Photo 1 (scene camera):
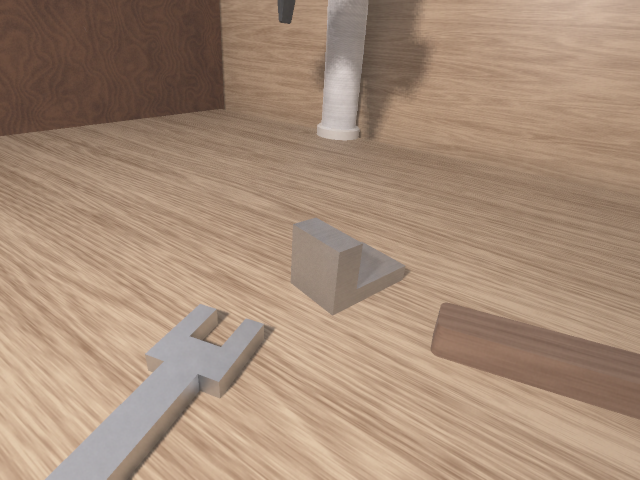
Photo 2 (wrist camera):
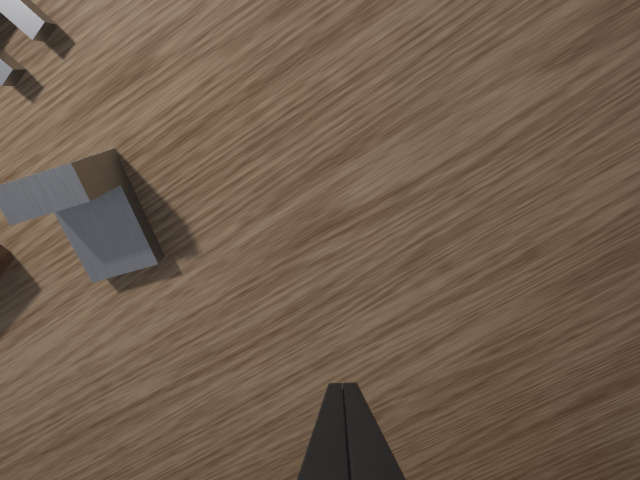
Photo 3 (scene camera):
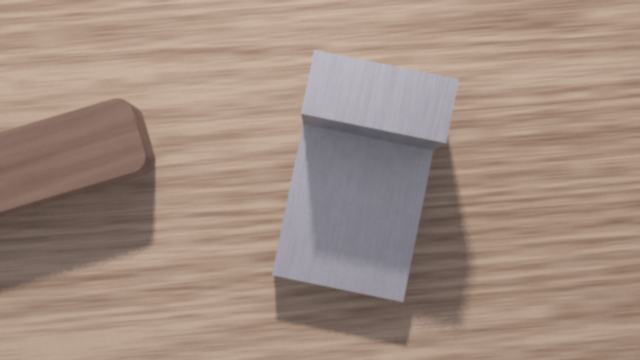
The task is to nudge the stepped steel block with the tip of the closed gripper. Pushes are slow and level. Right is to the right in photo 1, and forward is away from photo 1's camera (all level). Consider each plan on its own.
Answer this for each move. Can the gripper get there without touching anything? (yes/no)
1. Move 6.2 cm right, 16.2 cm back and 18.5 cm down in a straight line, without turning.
no
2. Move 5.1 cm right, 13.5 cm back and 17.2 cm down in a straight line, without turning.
no
